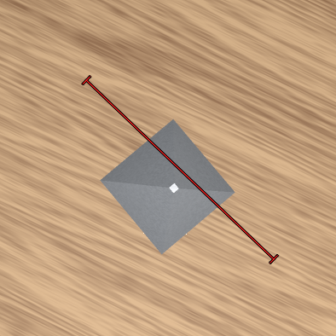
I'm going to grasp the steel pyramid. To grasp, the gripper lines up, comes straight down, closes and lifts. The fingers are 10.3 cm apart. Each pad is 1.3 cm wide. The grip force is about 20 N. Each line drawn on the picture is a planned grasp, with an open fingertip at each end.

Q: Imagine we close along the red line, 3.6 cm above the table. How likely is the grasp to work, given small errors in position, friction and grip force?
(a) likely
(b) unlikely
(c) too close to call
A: b
